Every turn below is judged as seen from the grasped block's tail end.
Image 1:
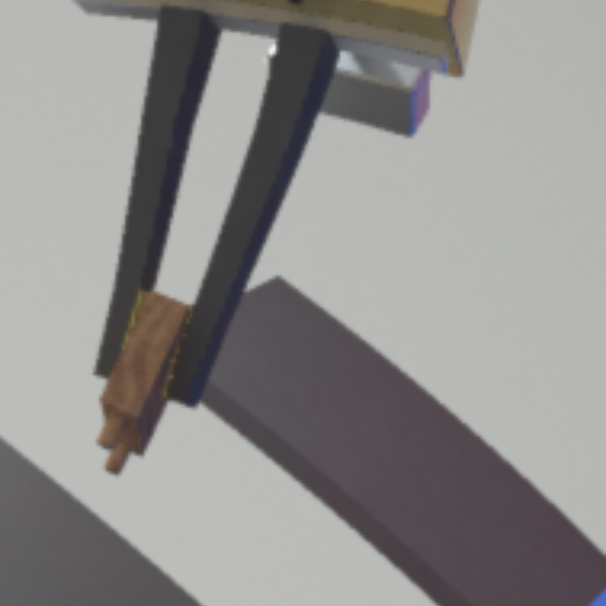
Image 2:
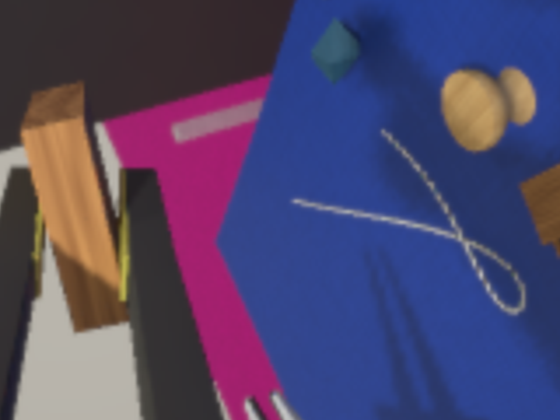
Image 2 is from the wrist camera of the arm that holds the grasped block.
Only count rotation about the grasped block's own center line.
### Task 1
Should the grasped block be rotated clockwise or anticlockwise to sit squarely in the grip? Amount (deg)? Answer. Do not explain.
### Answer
14° clockwise
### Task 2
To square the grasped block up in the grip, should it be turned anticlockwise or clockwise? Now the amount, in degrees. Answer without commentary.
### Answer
14° clockwise
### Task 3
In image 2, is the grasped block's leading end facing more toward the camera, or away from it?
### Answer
Away
